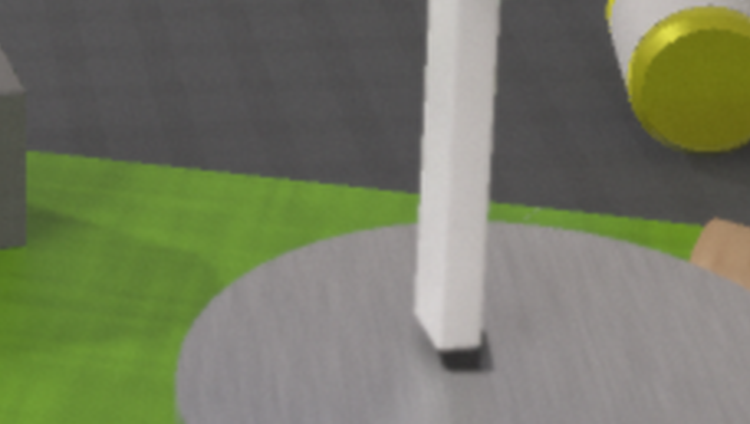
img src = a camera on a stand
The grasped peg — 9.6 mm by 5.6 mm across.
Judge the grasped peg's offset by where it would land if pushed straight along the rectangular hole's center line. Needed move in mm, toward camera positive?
1.9 mm

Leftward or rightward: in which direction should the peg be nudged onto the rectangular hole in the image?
Rightward

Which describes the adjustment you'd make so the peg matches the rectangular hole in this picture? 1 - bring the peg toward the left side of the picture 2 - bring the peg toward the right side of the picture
2

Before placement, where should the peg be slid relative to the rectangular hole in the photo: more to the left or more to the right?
It should be slid more to the right.

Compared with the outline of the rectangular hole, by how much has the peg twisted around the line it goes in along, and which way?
Anticlockwise, 10°.

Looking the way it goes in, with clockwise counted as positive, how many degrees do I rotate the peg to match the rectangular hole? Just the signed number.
+10
